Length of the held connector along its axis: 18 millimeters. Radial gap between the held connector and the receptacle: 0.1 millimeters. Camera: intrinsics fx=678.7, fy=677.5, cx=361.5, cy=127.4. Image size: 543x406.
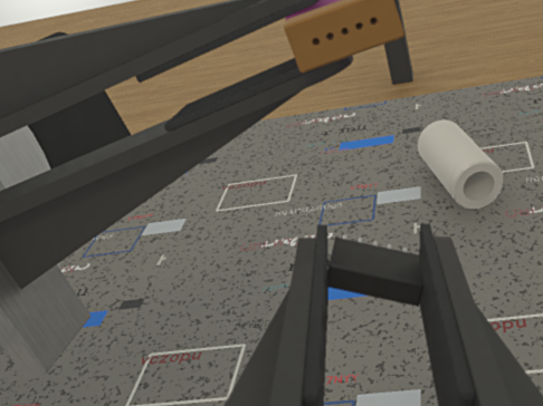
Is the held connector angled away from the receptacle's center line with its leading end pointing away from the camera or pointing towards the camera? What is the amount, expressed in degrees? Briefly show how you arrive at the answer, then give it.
Leading end at (375, 243)
10 mm back along its center line: (374, 264)
If it were straight, that would be at (381, 273)
The difference has a component of 9.5 px towards the camera
At about 5.78 px/mm, that's 9.5 / 5.78 = 1.6 mm
Its rear end leans asin(1.6 / 10) = 9° that way, so its leading end points away from the camera
So: Away, 9°
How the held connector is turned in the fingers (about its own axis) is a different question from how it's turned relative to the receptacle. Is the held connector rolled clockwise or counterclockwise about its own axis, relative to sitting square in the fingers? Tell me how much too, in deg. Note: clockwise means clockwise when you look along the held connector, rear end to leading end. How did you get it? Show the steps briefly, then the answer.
Across its leading end, its midline runs from (342, 236) to (407, 250)
Square in the fingers, that would run from (342, 243) to (408, 244)
So it's rolled about 12° clockwise
So: Clockwise, 12°
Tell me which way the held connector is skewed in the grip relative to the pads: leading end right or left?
Right
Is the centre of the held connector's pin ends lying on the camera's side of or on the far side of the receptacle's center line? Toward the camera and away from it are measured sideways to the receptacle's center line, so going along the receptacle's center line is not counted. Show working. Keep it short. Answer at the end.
Leading end at (375, 243), receptacle at (344, 31)
Gap along the axis ≈ 9.2 mm
Pushed straight in, it lands at (370, 220)
Its miss has a component of 188.7 px away from the camera
Scale that way ≈ 5.49 px/mm
Offset = 188.7 / 5.49 = 34.4 mm
So: Far side
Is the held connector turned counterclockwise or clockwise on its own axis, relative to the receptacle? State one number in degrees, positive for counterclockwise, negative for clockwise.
-31
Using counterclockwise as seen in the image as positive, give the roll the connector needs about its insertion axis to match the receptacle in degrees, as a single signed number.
31
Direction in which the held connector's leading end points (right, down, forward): [0.03, -0.16, 0.99]
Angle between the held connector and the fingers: 10°
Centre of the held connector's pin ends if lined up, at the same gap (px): (348, 41)
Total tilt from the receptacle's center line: 10°
